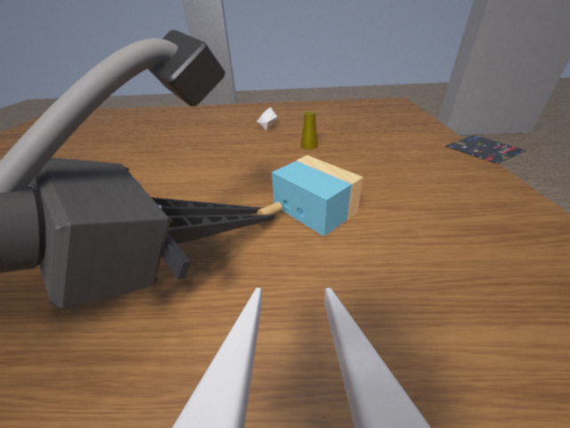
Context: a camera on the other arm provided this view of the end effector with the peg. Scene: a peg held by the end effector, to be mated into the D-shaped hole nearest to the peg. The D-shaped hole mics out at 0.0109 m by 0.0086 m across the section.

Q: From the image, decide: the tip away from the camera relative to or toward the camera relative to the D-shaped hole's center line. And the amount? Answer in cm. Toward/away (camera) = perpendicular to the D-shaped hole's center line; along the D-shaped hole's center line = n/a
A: Away, 0.27 cm
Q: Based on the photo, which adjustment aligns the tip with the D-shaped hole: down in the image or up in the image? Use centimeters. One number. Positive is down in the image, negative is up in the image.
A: 0.27
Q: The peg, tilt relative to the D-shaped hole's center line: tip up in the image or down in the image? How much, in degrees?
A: Down, 4°
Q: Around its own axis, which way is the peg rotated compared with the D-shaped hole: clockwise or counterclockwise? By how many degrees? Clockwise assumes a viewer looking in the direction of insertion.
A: Unclear from this view: somewhere between 26° clockwise and 18° counterclockwise. A closer look or another angle would help.
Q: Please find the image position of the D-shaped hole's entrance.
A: [286, 204]
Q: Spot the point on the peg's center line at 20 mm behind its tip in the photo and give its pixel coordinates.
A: [264, 212]
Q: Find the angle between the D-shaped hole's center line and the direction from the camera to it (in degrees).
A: 57°
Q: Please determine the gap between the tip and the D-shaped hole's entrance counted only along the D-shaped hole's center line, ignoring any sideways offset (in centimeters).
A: 0.80 cm
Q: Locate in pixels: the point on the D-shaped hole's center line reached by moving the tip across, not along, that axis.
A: [281, 208]
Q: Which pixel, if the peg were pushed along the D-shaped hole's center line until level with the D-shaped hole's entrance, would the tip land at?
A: [284, 203]
